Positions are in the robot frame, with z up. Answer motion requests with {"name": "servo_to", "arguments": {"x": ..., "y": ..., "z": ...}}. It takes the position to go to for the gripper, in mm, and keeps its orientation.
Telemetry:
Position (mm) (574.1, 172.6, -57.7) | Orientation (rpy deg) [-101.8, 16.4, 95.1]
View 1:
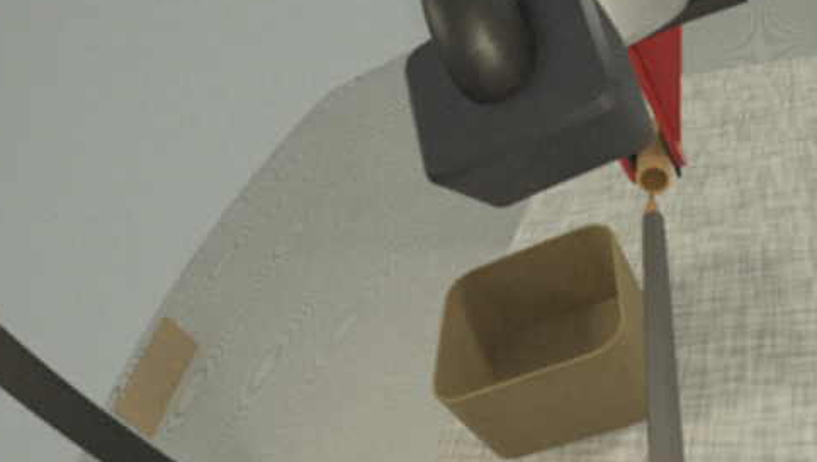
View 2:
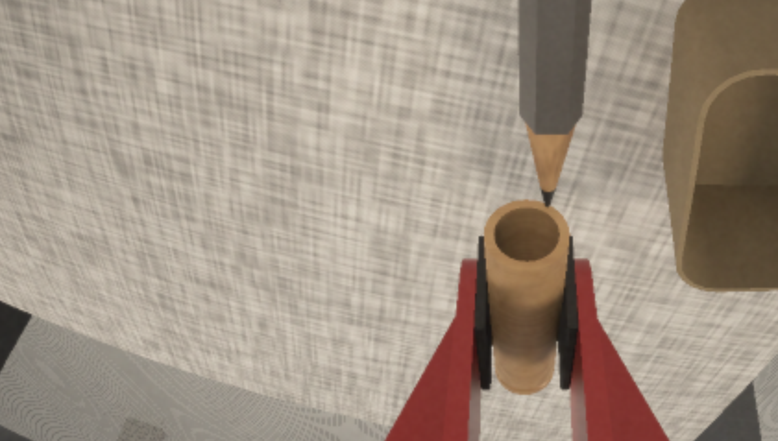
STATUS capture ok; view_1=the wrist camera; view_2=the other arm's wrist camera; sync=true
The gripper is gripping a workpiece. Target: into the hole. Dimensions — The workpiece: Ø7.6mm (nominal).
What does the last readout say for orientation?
[-101.8, 16.4, 95.1]
